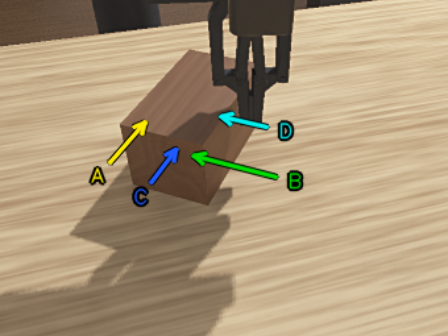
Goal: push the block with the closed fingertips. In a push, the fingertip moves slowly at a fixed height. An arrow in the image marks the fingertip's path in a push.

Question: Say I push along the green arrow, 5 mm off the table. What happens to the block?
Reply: It slides, and turns clockwise by about 40° (seen from above).

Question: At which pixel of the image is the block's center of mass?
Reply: (198, 122)

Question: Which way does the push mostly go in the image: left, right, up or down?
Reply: left
